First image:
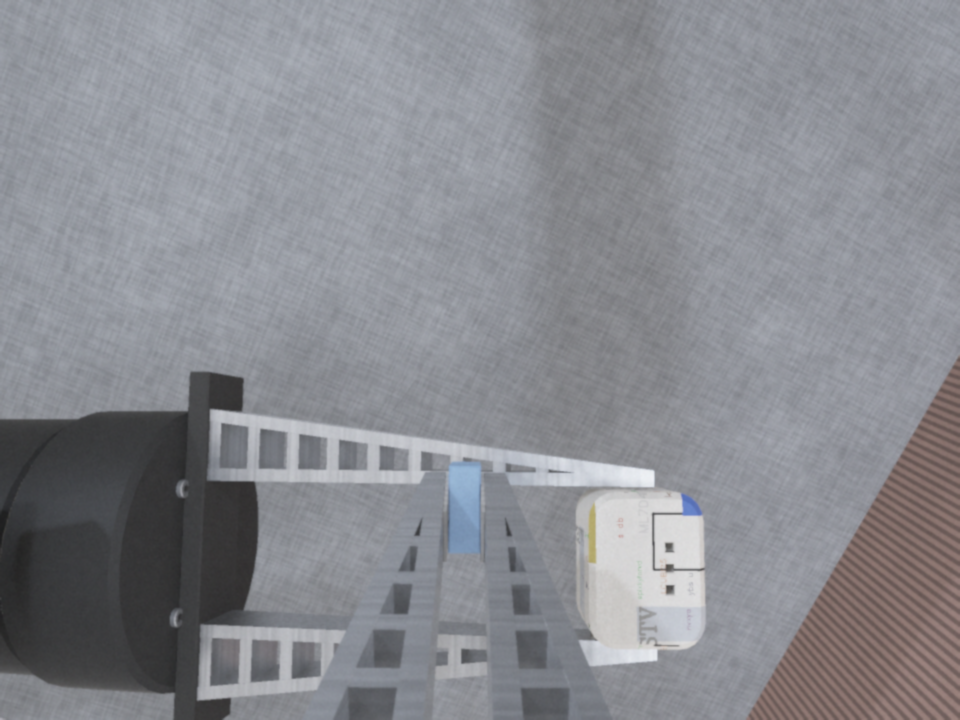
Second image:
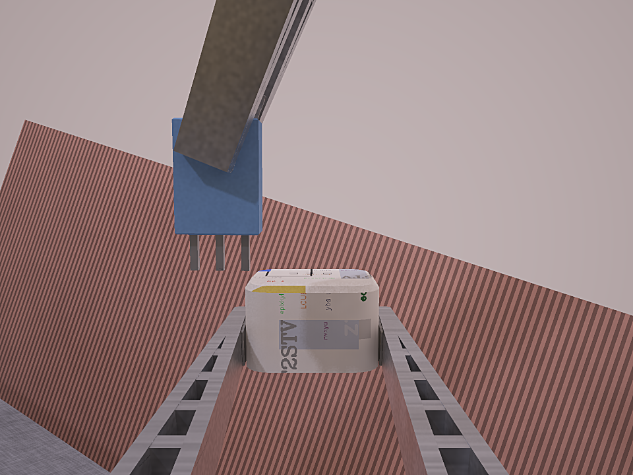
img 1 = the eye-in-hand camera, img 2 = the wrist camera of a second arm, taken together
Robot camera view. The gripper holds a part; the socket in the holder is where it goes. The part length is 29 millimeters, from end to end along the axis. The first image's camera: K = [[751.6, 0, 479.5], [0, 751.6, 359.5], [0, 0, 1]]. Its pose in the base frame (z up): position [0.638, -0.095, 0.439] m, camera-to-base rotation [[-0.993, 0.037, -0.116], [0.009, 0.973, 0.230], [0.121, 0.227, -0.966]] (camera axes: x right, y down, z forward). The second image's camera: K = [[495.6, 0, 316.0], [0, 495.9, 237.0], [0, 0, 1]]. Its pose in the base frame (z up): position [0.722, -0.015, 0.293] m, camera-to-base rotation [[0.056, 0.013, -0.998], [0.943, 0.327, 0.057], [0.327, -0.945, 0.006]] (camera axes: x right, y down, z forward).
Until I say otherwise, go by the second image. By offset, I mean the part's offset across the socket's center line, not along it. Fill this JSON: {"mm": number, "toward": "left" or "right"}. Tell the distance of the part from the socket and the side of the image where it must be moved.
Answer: {"mm": 21.5, "toward": "right"}
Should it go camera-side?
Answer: No.
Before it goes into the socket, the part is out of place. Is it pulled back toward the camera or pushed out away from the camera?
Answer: Pulled back
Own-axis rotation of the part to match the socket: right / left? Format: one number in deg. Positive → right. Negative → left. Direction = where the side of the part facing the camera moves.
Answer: 0
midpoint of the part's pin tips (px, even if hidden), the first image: (466, 496)
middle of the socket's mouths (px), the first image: (670, 568)
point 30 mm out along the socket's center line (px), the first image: (709, 594)
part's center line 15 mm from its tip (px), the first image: (465, 502)
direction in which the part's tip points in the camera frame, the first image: [-0.01, 0.10, 1.00]
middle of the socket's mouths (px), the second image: (310, 273)
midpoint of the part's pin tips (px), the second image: (220, 270)
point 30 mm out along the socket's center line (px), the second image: (310, 172)
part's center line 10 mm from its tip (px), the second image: (219, 220)
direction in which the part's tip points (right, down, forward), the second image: [-0.01, 0.99, 0.12]
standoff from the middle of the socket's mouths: 9.9 mm
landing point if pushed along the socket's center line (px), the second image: (221, 318)
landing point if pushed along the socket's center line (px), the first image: (466, 493)
